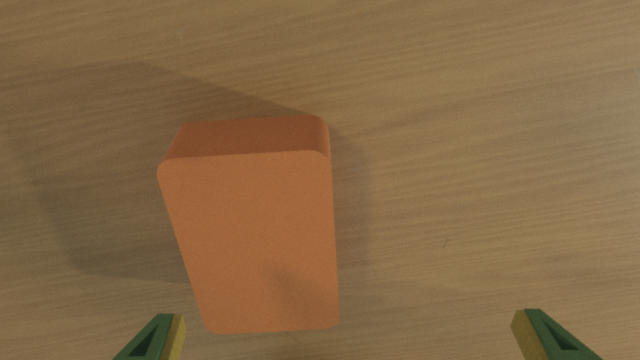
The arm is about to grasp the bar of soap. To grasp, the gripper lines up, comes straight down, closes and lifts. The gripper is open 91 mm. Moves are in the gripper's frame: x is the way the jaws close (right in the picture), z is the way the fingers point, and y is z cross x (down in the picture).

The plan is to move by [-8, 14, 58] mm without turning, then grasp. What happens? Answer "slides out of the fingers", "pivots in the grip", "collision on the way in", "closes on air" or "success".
collision on the way in

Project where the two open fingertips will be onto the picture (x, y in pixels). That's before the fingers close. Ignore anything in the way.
[204, 226] and [428, 224]

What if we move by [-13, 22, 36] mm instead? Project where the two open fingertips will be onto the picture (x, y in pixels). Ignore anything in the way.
[182, 282] and [426, 279]

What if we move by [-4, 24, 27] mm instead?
[203, 302] and [456, 299]
